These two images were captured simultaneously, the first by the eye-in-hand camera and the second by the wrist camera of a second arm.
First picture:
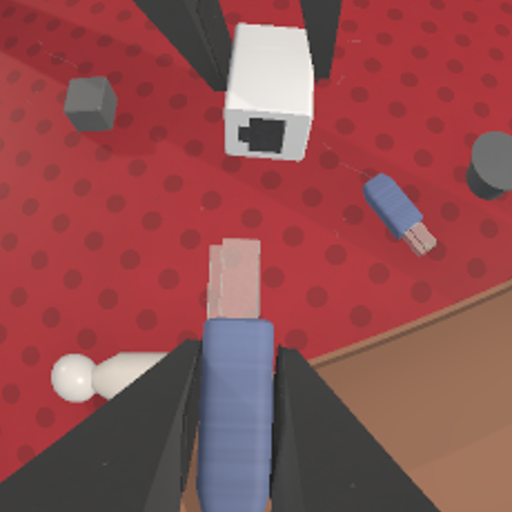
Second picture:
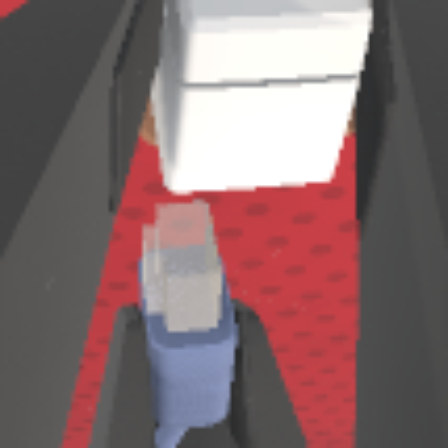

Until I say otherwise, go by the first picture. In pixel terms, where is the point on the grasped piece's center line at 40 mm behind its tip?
(233, 471)

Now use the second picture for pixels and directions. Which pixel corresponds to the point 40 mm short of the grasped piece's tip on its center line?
(184, 371)

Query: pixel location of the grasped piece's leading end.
(188, 237)

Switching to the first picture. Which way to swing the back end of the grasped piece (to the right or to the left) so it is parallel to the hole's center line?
Left

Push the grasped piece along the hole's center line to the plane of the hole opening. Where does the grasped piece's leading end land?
(251, 140)

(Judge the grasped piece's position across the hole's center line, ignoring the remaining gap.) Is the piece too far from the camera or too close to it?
Too far from the camera, by 1.8 mm.

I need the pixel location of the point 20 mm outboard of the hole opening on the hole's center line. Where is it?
(259, 225)

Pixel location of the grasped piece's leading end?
(240, 250)

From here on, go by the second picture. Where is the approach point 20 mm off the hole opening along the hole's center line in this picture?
(218, 228)

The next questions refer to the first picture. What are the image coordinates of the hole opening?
(266, 136)

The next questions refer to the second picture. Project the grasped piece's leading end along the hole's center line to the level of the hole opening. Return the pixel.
(205, 114)

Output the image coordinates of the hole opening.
(236, 125)

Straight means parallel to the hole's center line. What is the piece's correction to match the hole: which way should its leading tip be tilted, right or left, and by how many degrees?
Right, 3 degrees

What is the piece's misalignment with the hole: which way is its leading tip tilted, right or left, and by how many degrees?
Left, 3 degrees
